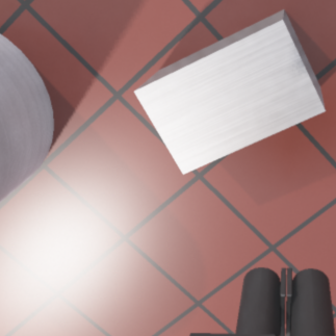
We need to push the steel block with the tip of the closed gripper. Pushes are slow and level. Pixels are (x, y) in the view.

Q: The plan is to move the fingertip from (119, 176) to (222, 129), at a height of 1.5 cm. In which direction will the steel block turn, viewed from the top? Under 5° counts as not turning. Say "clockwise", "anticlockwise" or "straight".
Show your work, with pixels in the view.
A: In the view, it goes mostly right.
The center of mass is at (235, 89).
The push's line passes below the center of mass.
Pushing right, below the center of mass, turns it counterclockwise.
Answer: anticlockwise
